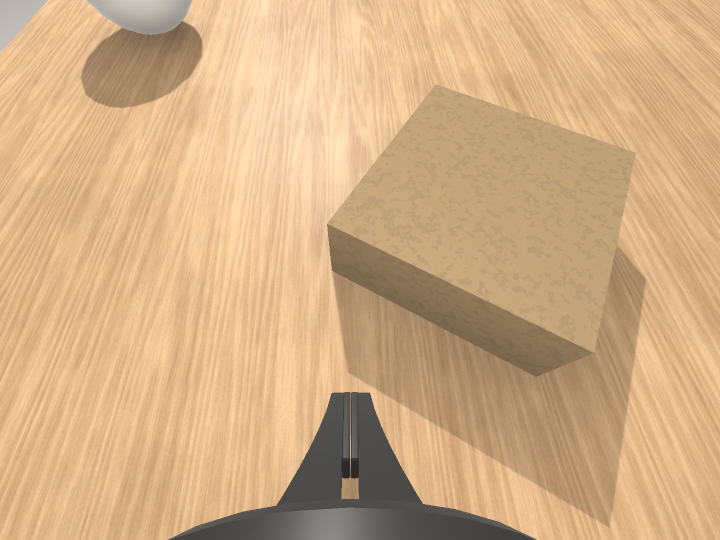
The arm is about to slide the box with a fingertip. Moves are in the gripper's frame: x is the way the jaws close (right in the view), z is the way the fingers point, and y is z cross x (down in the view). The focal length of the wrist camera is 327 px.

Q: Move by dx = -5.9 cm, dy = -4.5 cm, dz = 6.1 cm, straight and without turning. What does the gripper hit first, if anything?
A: Nothing

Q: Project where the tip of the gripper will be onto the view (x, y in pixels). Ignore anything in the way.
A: [212, 208]

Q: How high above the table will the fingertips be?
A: 1.3 cm

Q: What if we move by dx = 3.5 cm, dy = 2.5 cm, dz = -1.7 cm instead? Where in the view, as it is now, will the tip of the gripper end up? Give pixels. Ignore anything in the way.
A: [467, 506]
